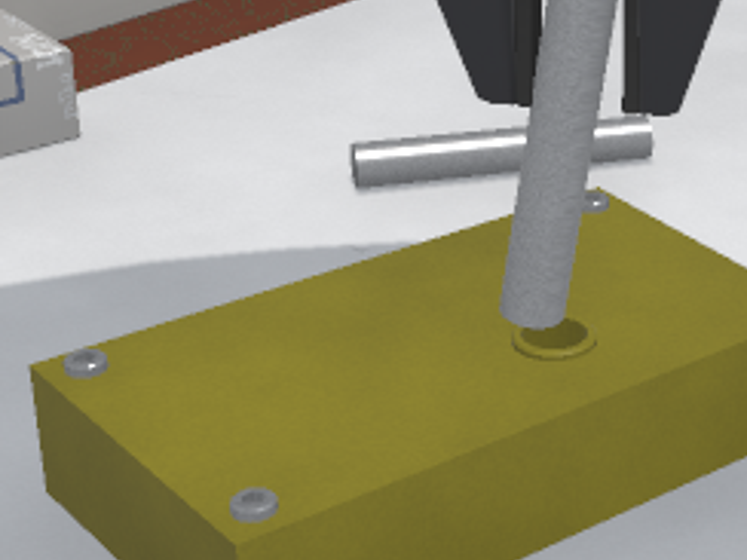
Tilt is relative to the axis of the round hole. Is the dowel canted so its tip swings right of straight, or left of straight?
Left
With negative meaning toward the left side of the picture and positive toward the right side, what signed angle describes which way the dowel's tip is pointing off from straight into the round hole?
-8°
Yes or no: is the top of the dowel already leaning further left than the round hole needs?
no
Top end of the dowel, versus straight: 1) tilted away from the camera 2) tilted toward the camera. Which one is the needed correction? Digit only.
1
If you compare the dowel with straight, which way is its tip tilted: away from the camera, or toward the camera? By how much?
Away from the camera, 3 degrees
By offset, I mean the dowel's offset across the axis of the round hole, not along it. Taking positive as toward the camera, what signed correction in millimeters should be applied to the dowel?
-15.2 mm
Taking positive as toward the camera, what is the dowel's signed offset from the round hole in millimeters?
+15.2 mm
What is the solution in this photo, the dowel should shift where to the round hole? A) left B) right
B
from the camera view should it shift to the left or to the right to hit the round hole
to the right
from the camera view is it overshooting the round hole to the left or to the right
to the left
